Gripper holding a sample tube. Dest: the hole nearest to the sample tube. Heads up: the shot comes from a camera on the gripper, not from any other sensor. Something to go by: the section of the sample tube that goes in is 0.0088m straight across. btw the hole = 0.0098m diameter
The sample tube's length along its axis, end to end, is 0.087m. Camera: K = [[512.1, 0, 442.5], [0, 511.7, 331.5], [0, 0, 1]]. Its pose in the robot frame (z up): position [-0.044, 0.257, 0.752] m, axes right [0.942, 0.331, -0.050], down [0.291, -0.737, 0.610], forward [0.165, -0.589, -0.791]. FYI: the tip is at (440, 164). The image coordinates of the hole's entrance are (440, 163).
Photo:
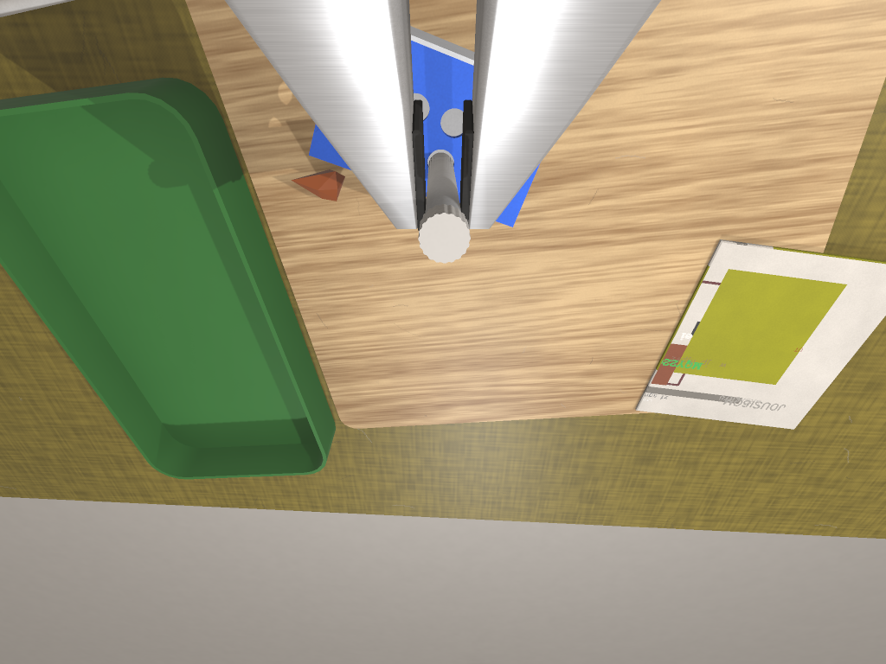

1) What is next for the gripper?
It's lined up and straight, so push it straight in.
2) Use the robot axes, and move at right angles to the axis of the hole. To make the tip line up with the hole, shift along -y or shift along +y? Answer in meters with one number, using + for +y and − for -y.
+0.0002
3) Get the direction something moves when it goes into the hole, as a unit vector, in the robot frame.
[0.00, -0.18, -0.98]
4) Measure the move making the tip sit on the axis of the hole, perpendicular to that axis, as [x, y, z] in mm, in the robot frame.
[-0.1, 0.2, 0.0]
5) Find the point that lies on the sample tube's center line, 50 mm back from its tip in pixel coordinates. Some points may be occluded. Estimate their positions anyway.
(442, 197)
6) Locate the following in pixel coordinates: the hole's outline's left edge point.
(427, 163)
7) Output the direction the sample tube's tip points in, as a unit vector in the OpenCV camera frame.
[-0.01, -0.47, 0.88]
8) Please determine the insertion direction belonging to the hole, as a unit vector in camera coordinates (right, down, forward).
[-0.01, -0.47, 0.88]
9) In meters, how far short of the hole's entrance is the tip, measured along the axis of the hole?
Hard to tell when looking along the axis: roughly 0.0000 to 0.0060 m. A look from the side would settle it.
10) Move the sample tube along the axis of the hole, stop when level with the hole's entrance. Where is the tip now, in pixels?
(440, 164)
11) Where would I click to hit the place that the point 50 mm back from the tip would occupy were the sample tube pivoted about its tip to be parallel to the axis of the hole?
(442, 197)
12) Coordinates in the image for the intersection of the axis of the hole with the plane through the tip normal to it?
(440, 164)
